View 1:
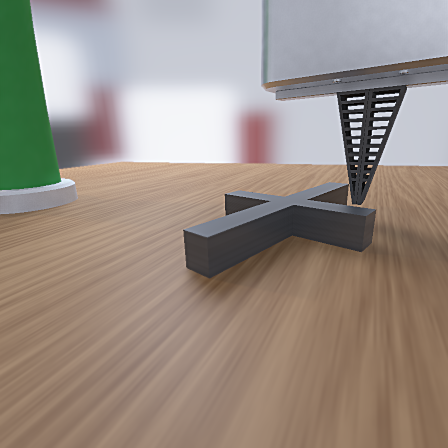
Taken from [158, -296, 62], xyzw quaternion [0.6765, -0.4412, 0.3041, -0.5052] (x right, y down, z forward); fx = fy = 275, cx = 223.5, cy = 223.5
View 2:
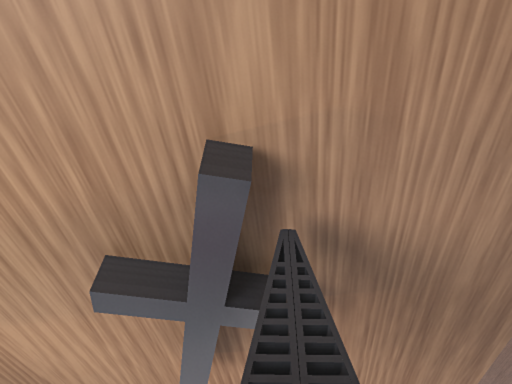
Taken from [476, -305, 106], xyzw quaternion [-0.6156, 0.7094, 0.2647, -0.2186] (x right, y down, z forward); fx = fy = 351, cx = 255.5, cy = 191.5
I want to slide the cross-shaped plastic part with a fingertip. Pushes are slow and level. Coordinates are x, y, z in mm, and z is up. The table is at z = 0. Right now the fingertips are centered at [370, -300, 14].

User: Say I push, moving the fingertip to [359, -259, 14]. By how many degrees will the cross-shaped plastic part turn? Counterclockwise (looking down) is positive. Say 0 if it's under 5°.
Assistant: 16

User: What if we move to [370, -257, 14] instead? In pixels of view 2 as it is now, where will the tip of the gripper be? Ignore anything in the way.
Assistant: [180, 253]

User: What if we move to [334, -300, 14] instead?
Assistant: [294, 296]

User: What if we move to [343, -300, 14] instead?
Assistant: [292, 285]

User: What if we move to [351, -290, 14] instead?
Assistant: [268, 275]

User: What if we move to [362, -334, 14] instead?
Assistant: [372, 251]

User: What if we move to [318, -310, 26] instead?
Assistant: [320, 338]
